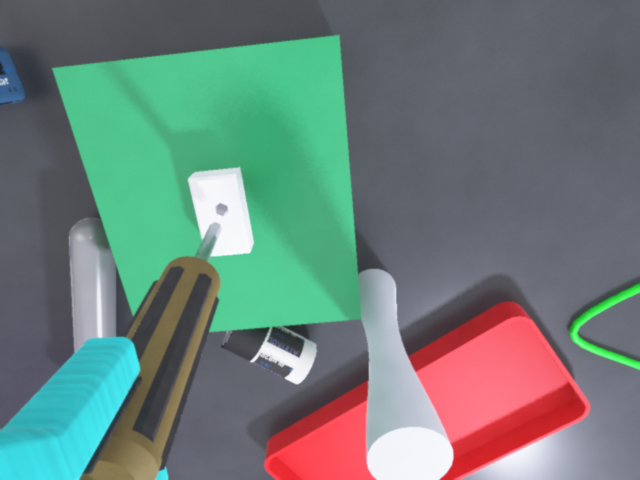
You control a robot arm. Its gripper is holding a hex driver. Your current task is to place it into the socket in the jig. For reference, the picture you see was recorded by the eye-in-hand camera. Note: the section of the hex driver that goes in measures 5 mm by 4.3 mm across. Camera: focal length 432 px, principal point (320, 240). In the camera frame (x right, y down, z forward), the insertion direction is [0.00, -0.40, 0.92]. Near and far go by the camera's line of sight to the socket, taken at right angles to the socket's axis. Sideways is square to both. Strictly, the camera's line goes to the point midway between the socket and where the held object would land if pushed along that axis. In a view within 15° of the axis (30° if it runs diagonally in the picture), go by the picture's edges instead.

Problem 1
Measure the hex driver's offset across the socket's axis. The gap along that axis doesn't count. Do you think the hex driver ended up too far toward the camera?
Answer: No

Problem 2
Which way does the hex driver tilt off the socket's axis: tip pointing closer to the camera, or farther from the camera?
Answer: Closer

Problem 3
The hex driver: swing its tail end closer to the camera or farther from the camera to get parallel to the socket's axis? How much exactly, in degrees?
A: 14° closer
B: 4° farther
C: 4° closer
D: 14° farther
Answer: C

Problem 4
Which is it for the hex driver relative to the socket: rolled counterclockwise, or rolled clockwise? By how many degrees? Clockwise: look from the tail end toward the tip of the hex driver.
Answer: Clockwise, 4°

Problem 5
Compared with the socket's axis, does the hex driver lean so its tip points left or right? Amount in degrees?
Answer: Left, 4°

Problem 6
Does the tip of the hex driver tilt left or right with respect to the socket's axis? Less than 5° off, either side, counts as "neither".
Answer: neither

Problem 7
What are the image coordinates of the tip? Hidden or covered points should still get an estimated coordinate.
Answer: (215, 226)

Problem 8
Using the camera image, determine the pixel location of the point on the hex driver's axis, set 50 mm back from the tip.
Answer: (179, 308)

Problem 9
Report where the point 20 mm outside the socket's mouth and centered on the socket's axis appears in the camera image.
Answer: (209, 228)

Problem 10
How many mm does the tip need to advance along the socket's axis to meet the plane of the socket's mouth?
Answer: 7 mm

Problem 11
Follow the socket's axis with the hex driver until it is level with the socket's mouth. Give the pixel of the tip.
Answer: (219, 220)
